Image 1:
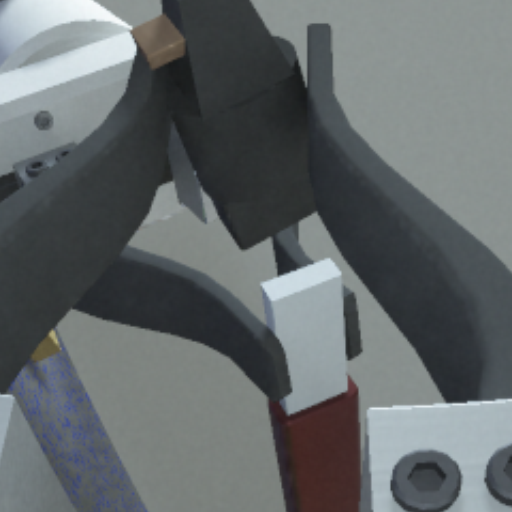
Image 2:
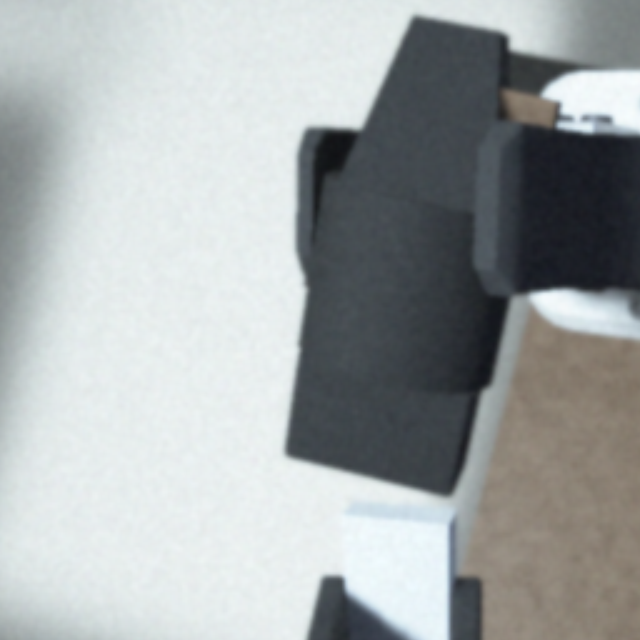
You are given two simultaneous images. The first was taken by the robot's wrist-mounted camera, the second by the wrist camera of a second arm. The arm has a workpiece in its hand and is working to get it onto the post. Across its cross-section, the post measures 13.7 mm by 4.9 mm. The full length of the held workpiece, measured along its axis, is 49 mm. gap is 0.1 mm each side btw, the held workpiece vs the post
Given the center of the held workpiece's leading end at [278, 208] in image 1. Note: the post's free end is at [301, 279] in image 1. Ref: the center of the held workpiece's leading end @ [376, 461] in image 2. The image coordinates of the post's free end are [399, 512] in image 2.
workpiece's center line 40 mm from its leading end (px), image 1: [214, 28]
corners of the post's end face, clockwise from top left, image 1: [260, 283], [329, 257], [342, 274], [271, 301]
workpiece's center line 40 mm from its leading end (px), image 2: [444, 111]
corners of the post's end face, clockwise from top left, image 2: [353, 500], [456, 508], [449, 525], [342, 515]
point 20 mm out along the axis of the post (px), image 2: [397, 358]
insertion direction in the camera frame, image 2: [-0.02, 0.92, 0.40]
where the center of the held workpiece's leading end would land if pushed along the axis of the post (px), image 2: [378, 541]
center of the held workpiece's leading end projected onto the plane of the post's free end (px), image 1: [283, 249]

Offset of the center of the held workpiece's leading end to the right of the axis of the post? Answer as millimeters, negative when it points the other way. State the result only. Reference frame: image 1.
-2.7

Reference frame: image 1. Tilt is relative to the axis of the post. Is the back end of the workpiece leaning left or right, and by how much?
Left, 9.8°

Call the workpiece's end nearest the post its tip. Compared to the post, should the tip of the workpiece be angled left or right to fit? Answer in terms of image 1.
Left.

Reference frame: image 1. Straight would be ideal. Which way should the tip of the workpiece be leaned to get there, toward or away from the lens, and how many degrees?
Toward the lens, 4.8°

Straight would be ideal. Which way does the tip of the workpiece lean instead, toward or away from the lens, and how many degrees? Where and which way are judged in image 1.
Away from the lens, 4.8°

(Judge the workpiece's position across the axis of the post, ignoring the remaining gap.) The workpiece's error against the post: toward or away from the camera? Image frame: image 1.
Away

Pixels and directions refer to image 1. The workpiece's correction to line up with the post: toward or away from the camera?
Toward

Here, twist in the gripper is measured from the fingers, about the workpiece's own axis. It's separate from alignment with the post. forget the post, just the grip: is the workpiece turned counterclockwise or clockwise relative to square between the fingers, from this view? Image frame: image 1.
counterclockwise

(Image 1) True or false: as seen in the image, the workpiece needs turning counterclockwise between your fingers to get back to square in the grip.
False
